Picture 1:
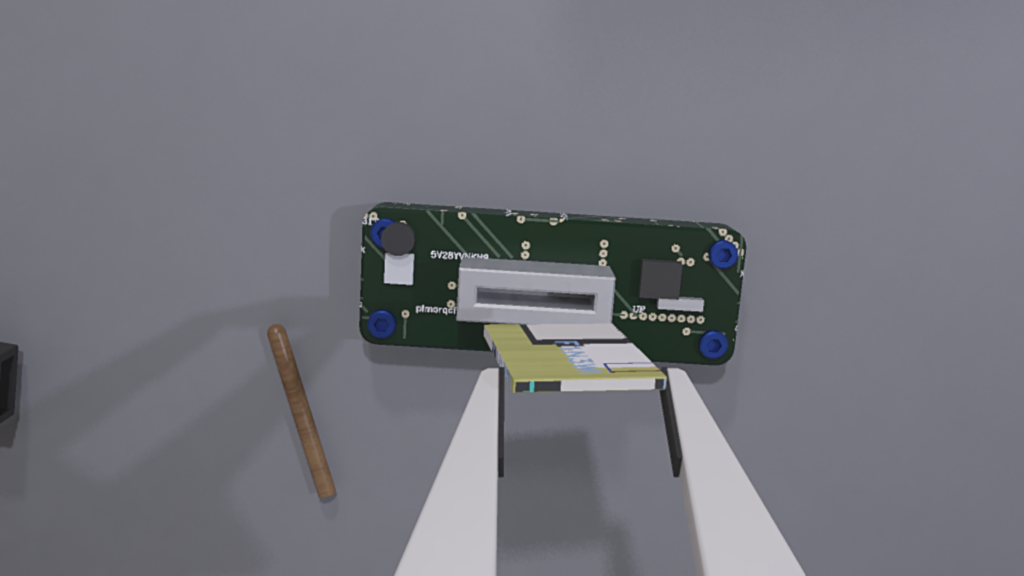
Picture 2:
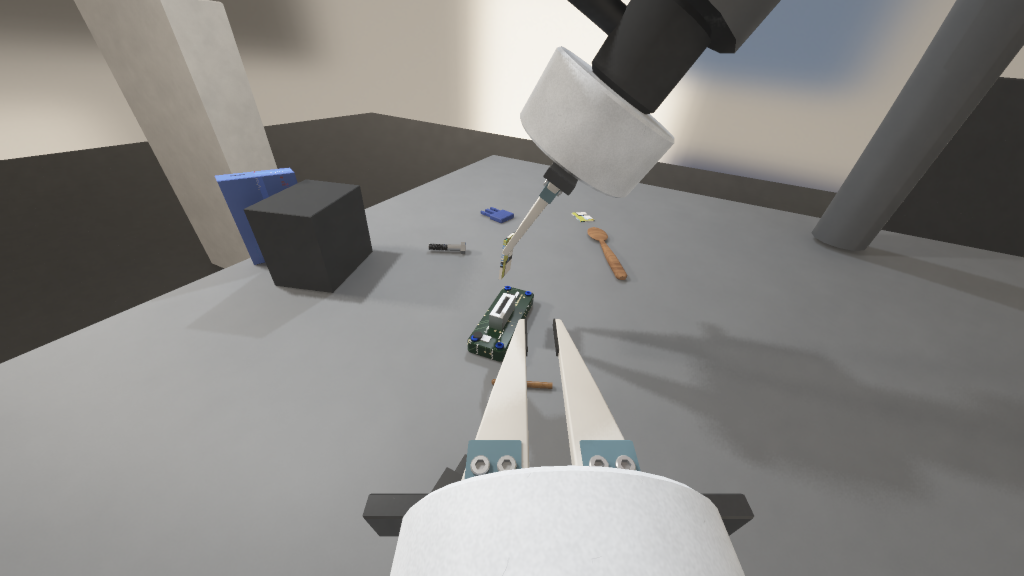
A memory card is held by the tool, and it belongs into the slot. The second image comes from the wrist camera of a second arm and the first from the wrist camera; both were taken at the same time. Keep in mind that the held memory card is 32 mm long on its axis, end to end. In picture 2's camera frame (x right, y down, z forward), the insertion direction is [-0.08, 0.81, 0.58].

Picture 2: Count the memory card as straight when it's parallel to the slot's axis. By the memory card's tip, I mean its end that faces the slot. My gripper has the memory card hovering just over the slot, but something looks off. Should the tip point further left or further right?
Further right.

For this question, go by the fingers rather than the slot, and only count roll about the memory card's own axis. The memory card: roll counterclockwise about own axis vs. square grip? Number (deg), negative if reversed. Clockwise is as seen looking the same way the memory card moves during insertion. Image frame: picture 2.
-2

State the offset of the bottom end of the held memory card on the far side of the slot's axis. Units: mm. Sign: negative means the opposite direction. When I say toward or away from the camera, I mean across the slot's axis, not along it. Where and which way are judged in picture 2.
2

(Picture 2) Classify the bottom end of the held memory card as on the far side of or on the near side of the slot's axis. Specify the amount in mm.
Far side, 2 mm

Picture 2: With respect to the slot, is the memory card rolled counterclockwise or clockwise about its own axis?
Counterclockwise

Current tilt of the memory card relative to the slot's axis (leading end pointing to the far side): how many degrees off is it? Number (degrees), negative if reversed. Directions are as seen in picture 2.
-9

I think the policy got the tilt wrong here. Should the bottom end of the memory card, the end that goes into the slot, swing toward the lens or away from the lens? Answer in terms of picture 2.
away

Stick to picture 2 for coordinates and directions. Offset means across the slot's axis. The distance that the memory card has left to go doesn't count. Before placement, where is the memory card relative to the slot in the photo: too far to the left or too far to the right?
It's too far to the left.

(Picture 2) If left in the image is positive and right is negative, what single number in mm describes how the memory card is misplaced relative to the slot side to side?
+1 mm
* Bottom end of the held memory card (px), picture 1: (548, 329)
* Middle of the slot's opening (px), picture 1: (535, 299)
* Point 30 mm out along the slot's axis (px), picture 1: (539, 335)
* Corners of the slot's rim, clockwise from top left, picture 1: (476, 287), (595, 295), (594, 311), (476, 304)
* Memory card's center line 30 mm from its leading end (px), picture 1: (588, 381)
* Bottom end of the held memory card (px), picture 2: (504, 274)
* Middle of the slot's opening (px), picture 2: (503, 304)
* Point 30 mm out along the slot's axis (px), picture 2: (505, 275)
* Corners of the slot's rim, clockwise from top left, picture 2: (506, 296), (510, 297), (499, 313), (495, 312)
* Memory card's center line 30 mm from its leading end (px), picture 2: (509, 238)
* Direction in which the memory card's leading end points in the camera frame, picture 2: [-0.14, 0.89, 0.44]
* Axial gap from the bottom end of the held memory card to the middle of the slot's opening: 29 mm
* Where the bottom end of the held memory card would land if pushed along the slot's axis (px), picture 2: (502, 303)
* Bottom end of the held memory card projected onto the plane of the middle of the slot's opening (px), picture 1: (543, 294)
